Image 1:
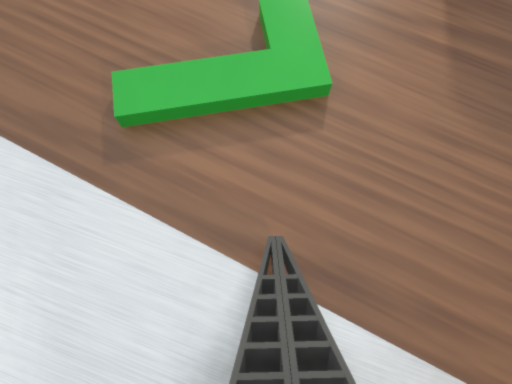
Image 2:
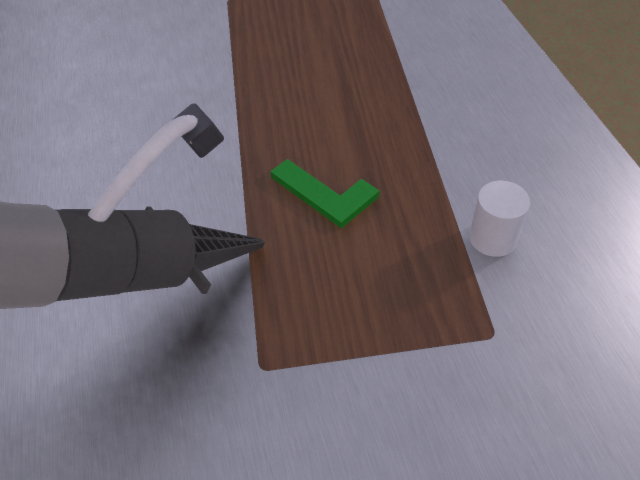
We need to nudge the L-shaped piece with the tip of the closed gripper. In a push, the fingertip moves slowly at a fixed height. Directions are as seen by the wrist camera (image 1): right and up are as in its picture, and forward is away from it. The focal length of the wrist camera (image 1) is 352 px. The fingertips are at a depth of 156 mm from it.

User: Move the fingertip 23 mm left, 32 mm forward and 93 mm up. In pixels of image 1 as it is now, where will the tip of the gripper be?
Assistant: (228, 57)

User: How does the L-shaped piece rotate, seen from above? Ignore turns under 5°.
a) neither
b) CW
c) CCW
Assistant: b

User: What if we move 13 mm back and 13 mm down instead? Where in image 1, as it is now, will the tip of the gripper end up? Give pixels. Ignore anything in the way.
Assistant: (277, 278)

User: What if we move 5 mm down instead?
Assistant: (275, 252)
